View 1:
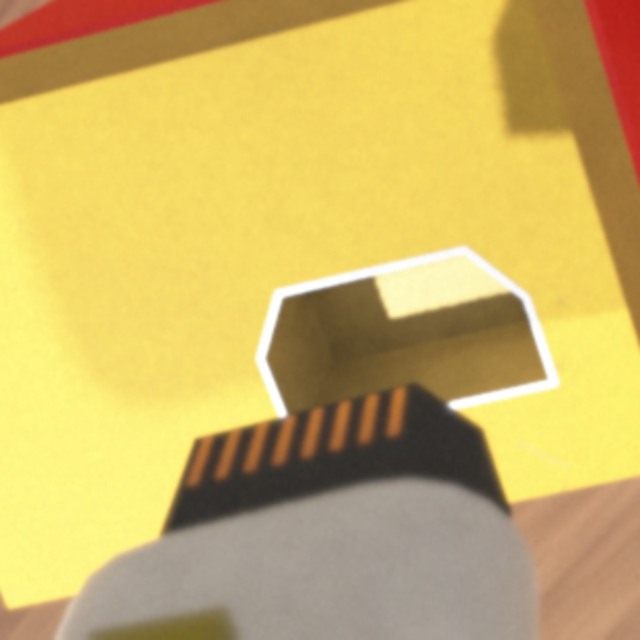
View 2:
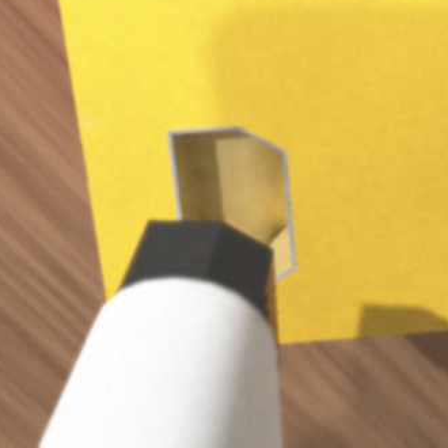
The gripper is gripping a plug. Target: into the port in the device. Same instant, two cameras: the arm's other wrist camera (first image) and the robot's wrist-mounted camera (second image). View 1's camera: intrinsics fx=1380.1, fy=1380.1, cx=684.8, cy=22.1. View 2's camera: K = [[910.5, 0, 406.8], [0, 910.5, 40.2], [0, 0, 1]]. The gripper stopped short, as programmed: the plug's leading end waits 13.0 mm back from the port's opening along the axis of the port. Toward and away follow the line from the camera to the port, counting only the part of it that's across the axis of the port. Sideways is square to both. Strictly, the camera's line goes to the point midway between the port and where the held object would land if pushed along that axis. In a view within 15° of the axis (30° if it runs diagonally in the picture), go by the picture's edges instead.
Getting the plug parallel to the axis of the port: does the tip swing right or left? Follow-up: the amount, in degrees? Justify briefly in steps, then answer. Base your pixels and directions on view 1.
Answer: Tip at (334, 477)
10 mm back along its center line: (301, 632)
If it were straight, that would be at (266, 620)
The difference has a component of 37.2 px right
At about 23.89 px/mm, that's 37.2 / 23.89 = 1.6 mm
Its back end leans asin(1.6 / 10) = 9° that way, so its tip points left
=> Right, 9 degrees
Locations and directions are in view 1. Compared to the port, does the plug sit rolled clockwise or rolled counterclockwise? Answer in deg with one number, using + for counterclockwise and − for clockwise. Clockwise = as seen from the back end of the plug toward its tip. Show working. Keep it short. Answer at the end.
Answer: Across its tip, its midline runs from (179, 516) to (488, 438)
Matched to the port, that would run from (181, 521) to (486, 433)
So it's rolled about 2° clockwise
=> -2
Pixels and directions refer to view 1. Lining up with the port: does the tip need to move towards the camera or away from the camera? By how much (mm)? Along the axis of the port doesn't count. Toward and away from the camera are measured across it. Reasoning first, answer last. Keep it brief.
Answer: View 1: tip at (334, 477), port at (397, 342)
View 2: tip at (219, 305), port at (234, 214)
Let g be the gap along the axis, d the offset away from view 1's camera, and s the offset to the right in view 1
s ≈ 0.0 mm
In view 1 it looks 7.0 mm out along the axis: 0.54 g + 0.84 d = 7.0
In view 2 it looks 6.5 mm out along the axis: 0.5 g - 0.39 d + 0.77 s = 6.5
Solving: g = 13.0 mm, d = 0.0 mm
=> 0.0 mm
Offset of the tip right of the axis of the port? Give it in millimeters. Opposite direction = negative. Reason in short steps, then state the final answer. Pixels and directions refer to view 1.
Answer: Tip at (334, 477), port at (397, 342)
Gap along the axis ≈ 13.0 mm
Pushed straight in, it lands at (397, 342)
Its miss has a component of 0.3 px right
Scale that way ≈ 17.35 px/mm
Offset = 0.3 / 17.35 = 0.0 mm
=> 0.0
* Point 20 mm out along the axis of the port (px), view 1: (288, 573)
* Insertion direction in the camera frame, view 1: [0.04, -0.29, 0.96]
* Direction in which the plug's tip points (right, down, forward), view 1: [-0.10, -0.35, 0.93]
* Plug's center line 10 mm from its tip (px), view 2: (187, 415)
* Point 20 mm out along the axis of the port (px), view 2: (206, 367)
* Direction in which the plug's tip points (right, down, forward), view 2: [0.01, -0.44, 0.90]
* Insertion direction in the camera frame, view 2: [-0.09, -0.32, 0.94]
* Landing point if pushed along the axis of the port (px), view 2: (235, 215)
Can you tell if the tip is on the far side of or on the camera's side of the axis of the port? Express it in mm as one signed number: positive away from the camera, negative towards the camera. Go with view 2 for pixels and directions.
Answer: 0.0
